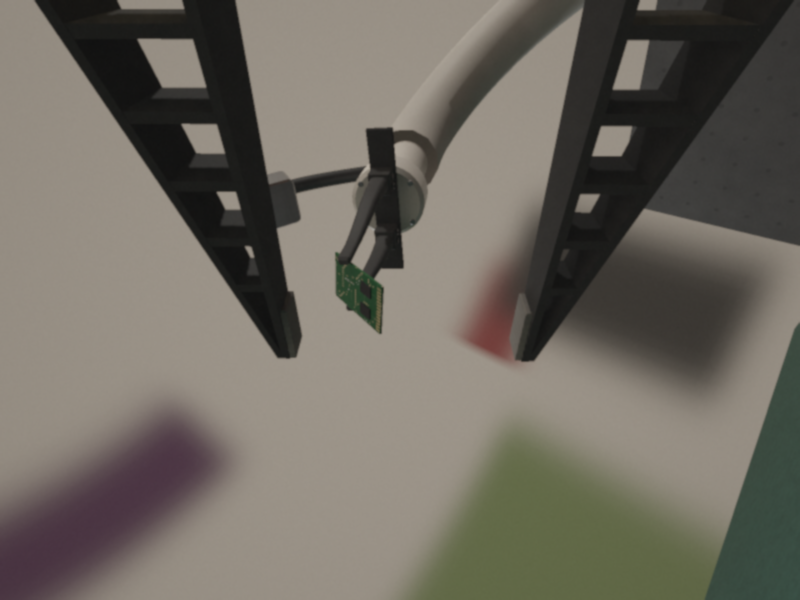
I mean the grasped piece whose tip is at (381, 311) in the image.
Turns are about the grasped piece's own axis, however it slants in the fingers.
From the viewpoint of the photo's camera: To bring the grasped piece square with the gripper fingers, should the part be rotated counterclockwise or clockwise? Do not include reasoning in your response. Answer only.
Counterclockwise

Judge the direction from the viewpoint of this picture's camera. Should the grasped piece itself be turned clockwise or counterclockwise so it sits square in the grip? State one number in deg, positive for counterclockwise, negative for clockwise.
9

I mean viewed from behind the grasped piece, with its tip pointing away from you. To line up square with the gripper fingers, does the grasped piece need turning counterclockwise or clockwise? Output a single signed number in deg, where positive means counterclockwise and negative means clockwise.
-9

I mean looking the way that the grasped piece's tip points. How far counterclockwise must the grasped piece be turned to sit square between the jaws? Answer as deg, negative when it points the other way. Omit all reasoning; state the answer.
-9
